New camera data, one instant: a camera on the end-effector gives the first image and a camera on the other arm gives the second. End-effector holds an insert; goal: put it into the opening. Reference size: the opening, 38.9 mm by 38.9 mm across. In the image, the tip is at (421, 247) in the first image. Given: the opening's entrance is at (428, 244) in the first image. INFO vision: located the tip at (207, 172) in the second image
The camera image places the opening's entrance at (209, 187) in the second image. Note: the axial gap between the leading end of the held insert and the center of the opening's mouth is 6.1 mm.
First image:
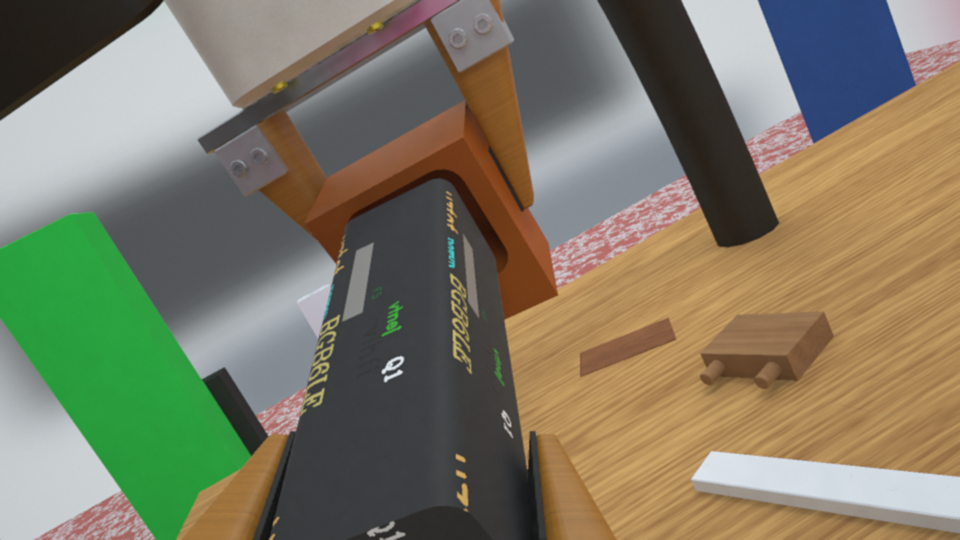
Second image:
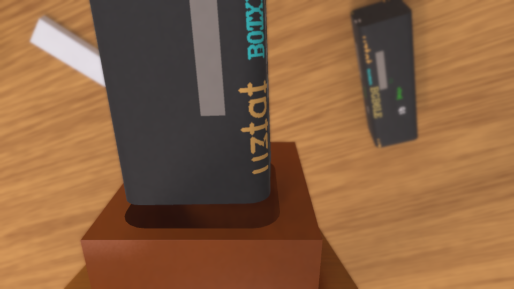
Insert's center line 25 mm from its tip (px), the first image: (420, 296)
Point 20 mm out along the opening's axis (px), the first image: (423, 279)
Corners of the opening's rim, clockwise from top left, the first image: (336, 221), (451, 160), (516, 265), (408, 316)
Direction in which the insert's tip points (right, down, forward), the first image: [-0.06, -0.53, 0.84]
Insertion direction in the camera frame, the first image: [0.00, -0.52, 0.86]
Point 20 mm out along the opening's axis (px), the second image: (205, 120)
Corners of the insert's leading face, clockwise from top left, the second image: (164, 151), (271, 149), (270, 203), (119, 205)
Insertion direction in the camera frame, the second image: [0.00, 0.93, 0.38]
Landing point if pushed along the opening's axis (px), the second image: (208, 192)
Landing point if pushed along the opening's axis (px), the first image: (423, 237)
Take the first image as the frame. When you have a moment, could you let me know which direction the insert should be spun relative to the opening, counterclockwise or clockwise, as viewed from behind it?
Counterclockwise
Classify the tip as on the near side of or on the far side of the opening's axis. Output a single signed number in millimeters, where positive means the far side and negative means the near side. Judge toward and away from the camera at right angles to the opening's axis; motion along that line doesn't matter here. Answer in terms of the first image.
-2.0
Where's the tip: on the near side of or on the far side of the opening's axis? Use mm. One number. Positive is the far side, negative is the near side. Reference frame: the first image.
-2.0
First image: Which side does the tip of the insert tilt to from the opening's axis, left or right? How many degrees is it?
3.5° left
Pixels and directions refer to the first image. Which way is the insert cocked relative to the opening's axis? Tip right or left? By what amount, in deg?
3.5° left
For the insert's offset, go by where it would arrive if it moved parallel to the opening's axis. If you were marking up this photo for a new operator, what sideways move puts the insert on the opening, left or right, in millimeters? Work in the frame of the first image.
Right, 1.9 mm
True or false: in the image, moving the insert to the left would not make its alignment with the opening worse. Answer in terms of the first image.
False
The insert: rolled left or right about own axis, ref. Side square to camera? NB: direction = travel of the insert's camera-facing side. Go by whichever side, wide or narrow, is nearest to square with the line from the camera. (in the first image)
Left
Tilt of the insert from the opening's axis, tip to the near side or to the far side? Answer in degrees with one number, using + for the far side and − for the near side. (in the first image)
-0.6
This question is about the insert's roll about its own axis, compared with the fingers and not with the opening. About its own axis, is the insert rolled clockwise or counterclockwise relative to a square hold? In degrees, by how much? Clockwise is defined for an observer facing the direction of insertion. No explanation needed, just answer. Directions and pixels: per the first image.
26.7° counterclockwise
